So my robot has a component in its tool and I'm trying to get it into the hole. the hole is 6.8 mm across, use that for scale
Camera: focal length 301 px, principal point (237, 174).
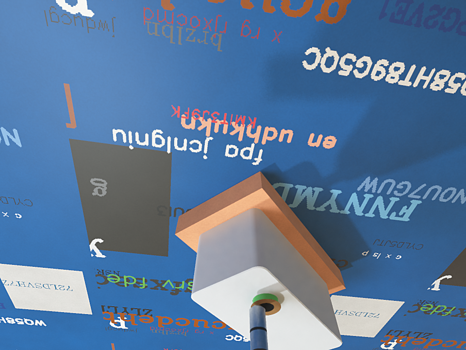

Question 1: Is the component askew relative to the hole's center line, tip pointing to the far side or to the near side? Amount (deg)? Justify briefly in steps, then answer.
Tip at (257, 308)
10 mm back along its center line: (258, 333)
If it were straight, that would be at (258, 333)
The difference has a component of 0.0 px to the near side
At about 1.34 px/mm, that's 0.0 / 1.34 = 0.0 mm
Its back end leans asin(0.0 / 10) = 0° that way
Final answer: 0 degrees
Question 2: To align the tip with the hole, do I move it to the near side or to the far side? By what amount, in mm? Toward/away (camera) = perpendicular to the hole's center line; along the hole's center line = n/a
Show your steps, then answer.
Tip at (257, 308), hole at (265, 307)
Gap along the axis ≈ 2.2 mm
Pushed straight in, it lands at (256, 302)
Its miss has a component of 5.1 px to the near side
Scale that way ≈ 1.36 px/mm
Offset = 5.1 / 1.36 = 3.7 mm
Final answer: 3.7 mm to the far side
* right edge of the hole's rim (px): (274, 307)
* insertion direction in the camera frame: [0.00, -0.59, 0.81]
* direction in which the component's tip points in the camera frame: [0.00, -0.59, 0.81]
